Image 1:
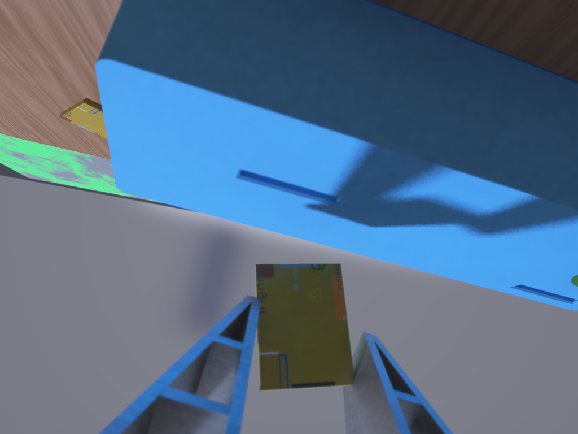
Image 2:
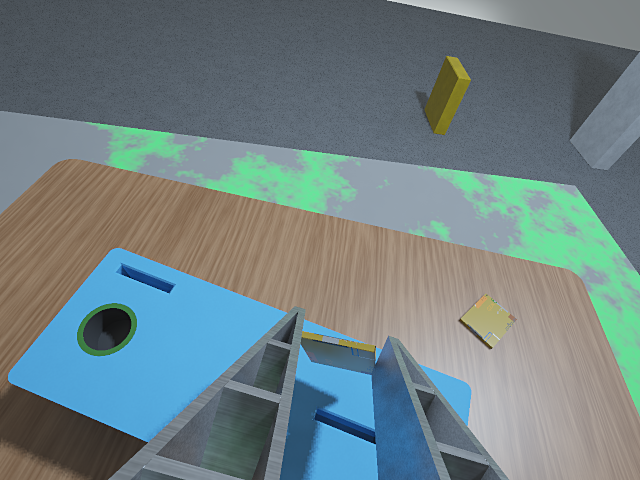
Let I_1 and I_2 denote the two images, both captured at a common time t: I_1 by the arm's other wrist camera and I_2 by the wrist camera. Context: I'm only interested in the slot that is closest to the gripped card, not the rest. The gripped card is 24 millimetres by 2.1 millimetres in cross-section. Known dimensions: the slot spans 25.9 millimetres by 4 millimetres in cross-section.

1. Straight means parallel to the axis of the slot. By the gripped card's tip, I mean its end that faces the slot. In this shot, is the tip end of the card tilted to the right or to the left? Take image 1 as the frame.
It's tilted to the left.
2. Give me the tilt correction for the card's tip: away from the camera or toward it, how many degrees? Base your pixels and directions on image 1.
Toward the camera, 2°
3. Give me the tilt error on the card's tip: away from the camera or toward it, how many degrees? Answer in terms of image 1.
Away from the camera, 2°
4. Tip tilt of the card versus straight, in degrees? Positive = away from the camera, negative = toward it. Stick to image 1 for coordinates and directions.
+2°
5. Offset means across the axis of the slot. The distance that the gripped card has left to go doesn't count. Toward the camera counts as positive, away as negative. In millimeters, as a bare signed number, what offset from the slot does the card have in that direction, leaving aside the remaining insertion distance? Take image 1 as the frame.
-18.5
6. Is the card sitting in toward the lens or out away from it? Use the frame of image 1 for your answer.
out
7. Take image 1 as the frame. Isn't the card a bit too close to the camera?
No
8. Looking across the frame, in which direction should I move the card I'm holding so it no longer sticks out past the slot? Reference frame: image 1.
To the left.
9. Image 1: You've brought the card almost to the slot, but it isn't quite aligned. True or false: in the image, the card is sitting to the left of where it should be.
False
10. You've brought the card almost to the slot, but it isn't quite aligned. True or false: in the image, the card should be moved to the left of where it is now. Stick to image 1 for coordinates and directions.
True
